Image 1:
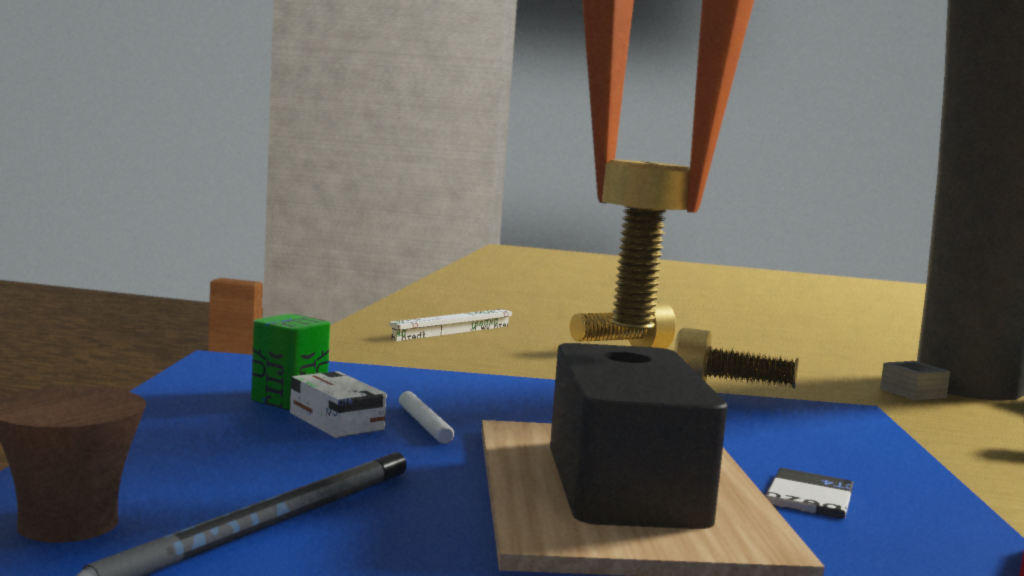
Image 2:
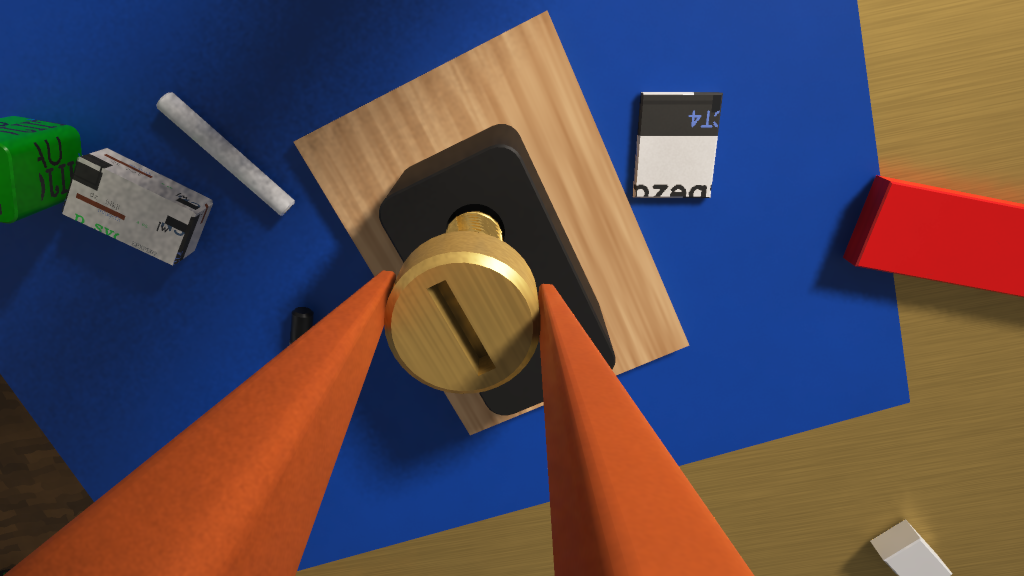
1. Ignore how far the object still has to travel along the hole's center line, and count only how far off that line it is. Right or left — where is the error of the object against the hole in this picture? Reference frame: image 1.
Right

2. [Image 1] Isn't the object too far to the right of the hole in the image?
Yes

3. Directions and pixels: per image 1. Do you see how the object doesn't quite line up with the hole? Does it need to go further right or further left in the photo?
It needs to go further left.

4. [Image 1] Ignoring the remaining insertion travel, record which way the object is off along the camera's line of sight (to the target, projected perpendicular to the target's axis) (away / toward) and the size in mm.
Away, 2 mm

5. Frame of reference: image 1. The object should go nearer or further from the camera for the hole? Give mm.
Nearer, 2 mm.
